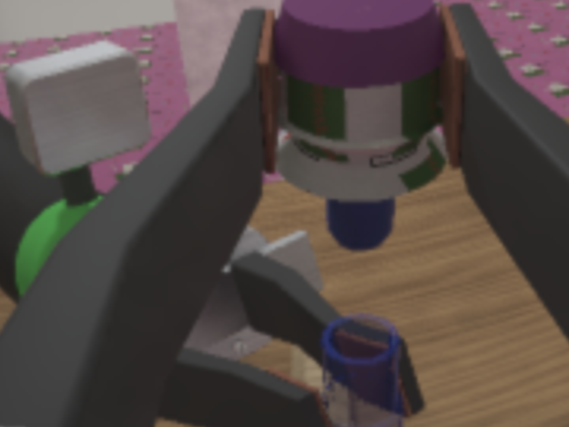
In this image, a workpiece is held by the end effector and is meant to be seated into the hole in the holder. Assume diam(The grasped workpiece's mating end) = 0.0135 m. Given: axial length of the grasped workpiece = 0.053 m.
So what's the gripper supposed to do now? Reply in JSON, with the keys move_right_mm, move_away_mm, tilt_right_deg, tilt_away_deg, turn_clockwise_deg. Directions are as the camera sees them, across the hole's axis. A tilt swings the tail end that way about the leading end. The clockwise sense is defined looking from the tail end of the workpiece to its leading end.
{"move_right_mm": -0.1, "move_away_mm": 0.0, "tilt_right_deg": 0, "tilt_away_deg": 0, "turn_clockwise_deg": 0}
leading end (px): (360, 236)
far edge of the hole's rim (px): (360, 317)
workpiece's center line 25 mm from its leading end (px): (359, 133)
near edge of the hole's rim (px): (360, 359)
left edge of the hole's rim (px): (329, 338)
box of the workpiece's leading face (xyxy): [334, 221, 385, 251]
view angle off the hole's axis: 45 deg
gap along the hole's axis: 30.2 mm
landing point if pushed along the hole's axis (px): (361, 338)
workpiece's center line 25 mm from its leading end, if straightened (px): (359, 133)
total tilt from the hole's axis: 0 deg
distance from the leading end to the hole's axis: 0.1 mm
